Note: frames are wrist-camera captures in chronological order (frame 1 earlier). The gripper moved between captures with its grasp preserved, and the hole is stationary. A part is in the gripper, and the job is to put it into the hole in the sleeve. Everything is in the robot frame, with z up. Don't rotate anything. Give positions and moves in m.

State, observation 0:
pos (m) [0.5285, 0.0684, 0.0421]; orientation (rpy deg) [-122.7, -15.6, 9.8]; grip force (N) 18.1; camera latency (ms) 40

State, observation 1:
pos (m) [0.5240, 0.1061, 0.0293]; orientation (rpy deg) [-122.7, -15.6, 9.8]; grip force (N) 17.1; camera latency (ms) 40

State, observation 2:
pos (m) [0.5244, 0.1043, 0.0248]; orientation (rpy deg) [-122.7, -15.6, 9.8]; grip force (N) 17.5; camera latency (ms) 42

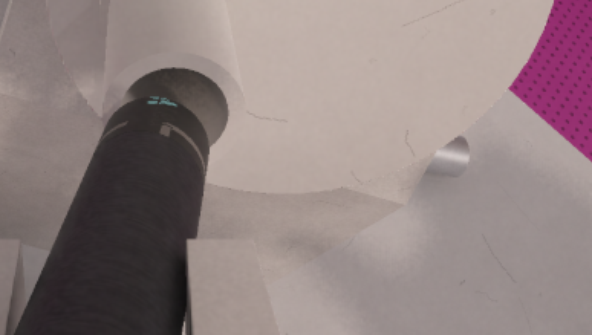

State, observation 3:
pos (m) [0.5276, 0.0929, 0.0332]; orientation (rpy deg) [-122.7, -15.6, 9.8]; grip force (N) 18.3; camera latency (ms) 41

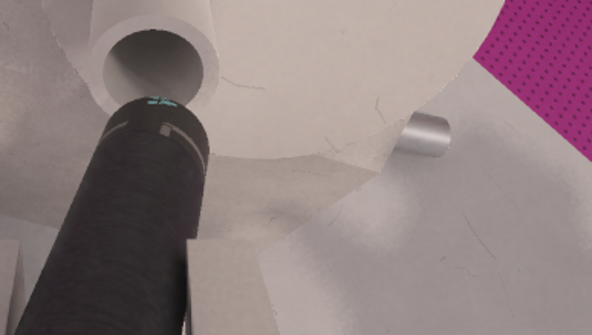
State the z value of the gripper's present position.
0.0332
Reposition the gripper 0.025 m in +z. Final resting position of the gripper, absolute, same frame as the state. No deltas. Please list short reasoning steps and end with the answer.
Now at [0.5276, 0.0929, 0.0332]
Move by [0.0000, 0.0000, 0.0250]
x: 0.5276 + 0.0000 = 0.5276
y: 0.0929 + 0.0000 = 0.0929
z: 0.0332 + 0.0250 = 0.0582
So: [0.5276, 0.0929, 0.0582]
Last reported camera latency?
41 ms
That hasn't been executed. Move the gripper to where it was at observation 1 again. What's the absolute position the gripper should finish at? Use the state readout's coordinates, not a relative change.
[0.5240, 0.1061, 0.0293]
